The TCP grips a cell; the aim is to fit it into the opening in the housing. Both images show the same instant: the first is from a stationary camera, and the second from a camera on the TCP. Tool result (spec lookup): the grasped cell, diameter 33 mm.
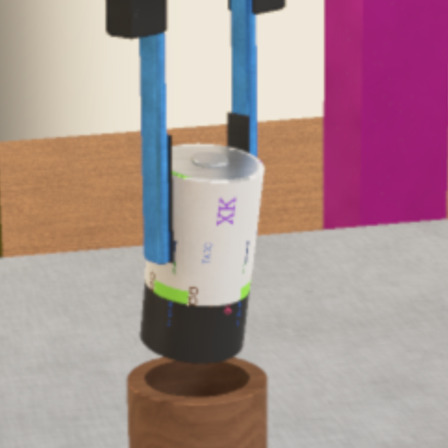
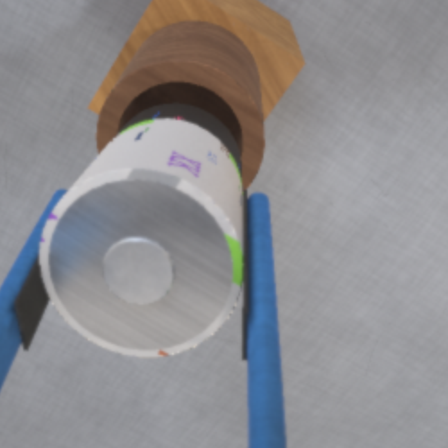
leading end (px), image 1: [191, 340]
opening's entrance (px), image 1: [196, 377]
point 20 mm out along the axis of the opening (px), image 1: [195, 318]
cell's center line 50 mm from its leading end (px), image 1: [206, 195]
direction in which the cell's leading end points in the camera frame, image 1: [-0.04, 0.91, 0.40]
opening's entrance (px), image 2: [179, 142]
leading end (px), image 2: [175, 169]
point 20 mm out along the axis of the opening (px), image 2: [171, 174]
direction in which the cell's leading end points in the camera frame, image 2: [0.01, -0.25, 0.97]
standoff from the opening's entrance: 12 mm
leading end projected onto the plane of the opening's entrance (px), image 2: [179, 150]
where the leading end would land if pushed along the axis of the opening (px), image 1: [192, 375]

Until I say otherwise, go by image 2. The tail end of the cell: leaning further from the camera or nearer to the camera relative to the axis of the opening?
nearer

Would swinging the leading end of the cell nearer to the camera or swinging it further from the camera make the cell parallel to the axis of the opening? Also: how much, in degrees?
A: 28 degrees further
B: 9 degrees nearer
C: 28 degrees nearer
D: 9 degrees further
B

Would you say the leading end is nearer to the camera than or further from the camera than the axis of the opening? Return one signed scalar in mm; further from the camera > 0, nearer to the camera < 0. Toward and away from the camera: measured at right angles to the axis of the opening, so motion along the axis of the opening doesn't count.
+2

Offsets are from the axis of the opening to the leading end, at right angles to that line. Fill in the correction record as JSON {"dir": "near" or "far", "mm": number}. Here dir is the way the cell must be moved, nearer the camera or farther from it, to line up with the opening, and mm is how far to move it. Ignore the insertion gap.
{"dir": "near", "mm": 2}

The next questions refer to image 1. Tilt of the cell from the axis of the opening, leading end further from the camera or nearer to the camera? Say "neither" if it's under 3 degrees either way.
further

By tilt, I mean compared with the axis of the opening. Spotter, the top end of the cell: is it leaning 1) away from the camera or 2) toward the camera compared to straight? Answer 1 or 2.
2
